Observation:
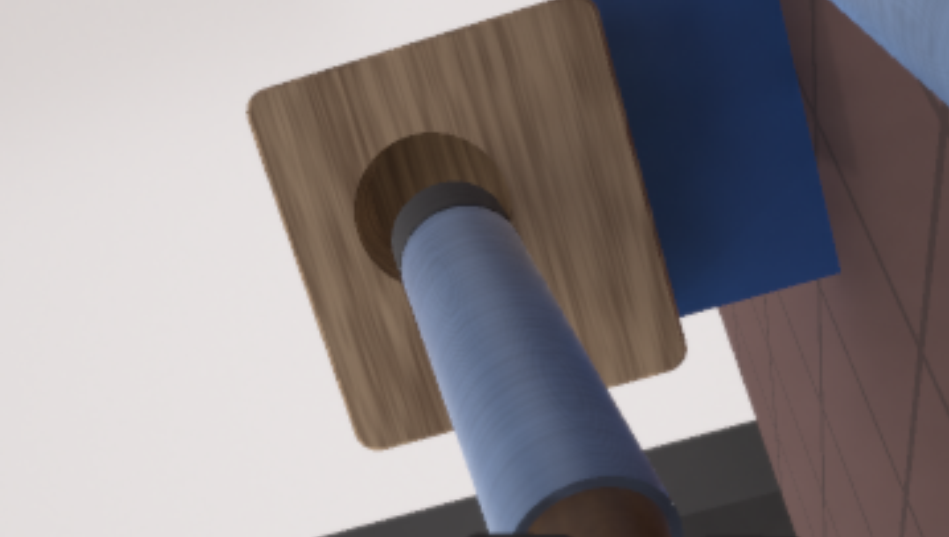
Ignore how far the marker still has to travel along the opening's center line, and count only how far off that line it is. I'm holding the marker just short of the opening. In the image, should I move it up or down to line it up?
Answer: up

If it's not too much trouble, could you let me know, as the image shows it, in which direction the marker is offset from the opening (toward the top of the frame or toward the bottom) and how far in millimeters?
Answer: Toward the bottom of the frame, 2 mm

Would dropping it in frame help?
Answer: No

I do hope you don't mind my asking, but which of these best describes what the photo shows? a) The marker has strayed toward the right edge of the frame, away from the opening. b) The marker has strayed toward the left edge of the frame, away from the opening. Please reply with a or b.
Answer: a

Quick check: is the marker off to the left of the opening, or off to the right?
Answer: It's off to the right.

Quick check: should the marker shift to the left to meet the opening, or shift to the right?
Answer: It should shift to the left.

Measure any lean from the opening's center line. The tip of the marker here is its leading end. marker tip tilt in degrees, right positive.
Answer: -13

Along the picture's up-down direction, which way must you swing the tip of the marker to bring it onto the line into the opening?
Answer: Downward

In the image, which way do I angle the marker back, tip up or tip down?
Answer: Tip down
